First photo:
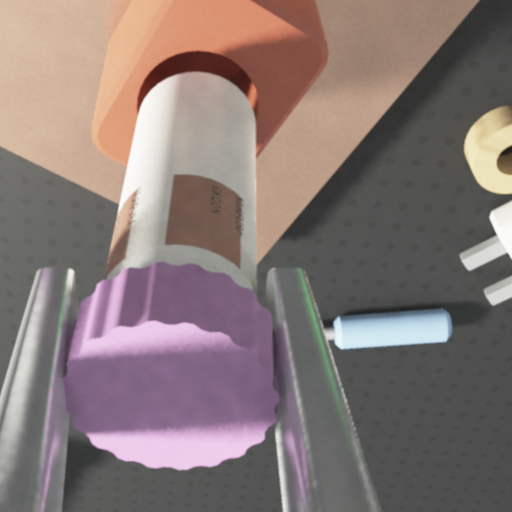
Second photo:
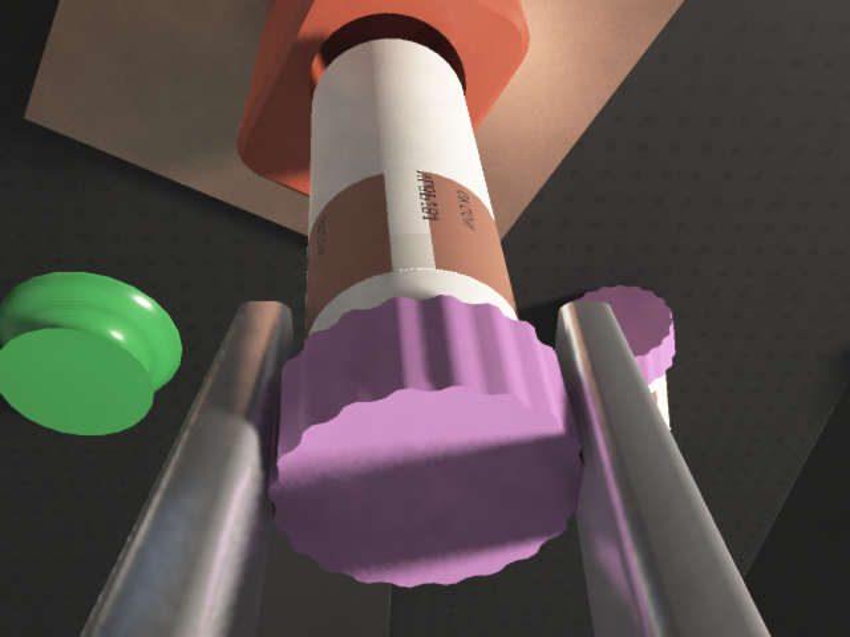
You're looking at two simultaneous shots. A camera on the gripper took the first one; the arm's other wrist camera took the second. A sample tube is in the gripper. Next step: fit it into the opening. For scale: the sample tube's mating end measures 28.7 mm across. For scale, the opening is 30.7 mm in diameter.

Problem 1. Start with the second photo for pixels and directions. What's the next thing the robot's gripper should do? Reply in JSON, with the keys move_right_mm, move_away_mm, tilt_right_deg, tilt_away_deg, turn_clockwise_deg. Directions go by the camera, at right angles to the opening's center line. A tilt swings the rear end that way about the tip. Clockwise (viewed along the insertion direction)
{"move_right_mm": -0.1, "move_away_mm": 0.1, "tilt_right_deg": -3, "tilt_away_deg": 0, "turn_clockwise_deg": 0}
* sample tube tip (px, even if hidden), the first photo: (196, 125)
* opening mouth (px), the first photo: (197, 108)
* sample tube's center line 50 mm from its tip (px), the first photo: (184, 250)
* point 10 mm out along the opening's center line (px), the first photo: (196, 128)
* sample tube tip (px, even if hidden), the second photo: (388, 109)
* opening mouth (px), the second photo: (387, 89)
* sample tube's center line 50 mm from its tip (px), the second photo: (406, 274)
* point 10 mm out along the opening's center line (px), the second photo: (388, 114)
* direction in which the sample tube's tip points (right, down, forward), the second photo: [-0.08, -0.66, 0.75]
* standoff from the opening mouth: 8.3 mm
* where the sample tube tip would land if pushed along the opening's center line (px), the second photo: (388, 88)
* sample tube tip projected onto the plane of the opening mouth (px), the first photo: (196, 108)
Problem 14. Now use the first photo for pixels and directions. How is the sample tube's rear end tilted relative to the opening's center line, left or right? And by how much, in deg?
left, 3°
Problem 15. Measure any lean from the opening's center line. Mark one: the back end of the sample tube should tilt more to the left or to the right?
right
